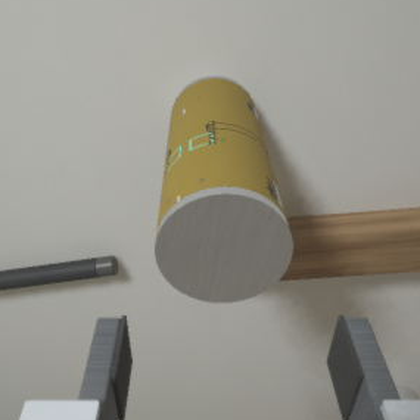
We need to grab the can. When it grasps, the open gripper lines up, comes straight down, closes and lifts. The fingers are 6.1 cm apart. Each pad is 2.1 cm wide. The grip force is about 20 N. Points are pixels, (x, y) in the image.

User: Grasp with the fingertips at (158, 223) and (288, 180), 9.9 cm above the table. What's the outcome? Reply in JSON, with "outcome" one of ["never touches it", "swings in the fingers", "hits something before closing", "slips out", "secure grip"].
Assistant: {"outcome": "secure grip"}
